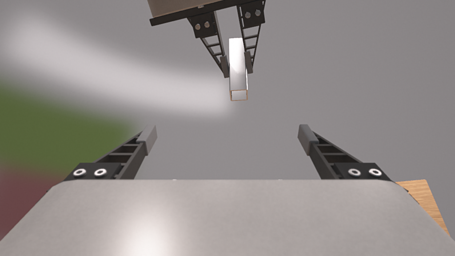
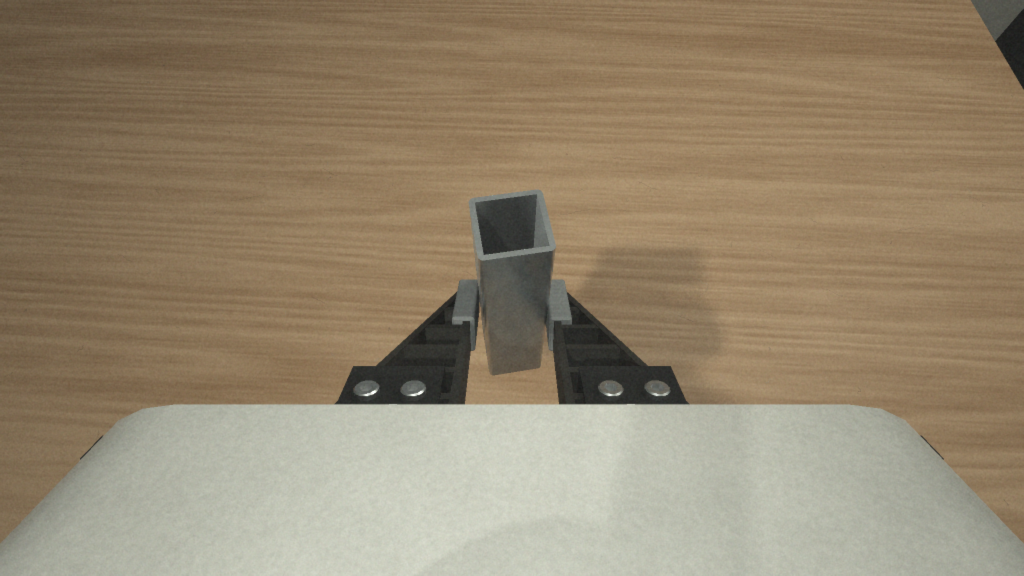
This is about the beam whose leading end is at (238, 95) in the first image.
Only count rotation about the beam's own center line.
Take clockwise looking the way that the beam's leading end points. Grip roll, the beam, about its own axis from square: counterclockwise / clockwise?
counterclockwise
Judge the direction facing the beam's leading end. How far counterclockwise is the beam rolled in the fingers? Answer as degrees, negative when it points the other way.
-10
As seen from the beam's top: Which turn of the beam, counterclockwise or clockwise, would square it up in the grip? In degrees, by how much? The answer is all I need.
clockwise, 10°
